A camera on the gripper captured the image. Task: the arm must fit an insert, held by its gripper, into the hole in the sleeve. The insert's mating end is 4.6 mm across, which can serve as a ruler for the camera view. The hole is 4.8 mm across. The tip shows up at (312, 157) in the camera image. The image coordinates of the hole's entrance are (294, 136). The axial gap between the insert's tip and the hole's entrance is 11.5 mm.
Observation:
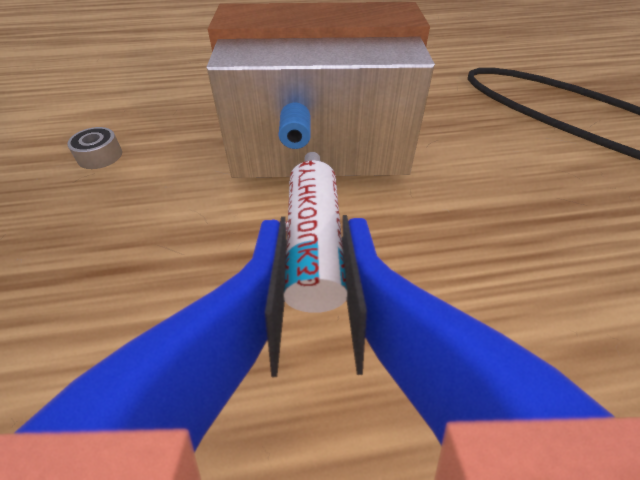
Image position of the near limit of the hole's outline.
(294, 129)

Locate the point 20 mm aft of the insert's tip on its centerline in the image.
(313, 206)

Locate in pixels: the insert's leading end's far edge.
(312, 164)

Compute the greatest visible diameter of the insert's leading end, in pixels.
15

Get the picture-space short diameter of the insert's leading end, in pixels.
12

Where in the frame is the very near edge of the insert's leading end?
(312, 151)

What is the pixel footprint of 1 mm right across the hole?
3.2

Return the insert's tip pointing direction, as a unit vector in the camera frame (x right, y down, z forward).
[-0.03, -0.77, 0.64]

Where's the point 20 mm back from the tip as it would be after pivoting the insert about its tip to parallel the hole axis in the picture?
(313, 204)

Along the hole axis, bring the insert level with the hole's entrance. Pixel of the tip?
(311, 136)

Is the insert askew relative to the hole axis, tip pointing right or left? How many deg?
0°

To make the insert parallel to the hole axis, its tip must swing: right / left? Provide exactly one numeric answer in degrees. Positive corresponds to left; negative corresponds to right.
0

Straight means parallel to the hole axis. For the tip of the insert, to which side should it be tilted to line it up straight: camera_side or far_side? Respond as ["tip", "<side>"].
["tip", "far_side"]

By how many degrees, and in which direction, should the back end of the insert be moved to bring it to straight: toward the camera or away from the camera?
2°, toward the camera

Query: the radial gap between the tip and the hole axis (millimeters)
5.4
